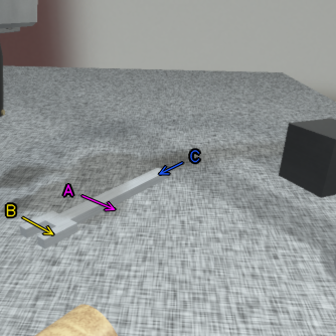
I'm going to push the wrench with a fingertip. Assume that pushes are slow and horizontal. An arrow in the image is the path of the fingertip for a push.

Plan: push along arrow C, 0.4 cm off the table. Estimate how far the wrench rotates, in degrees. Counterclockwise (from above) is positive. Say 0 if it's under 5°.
0
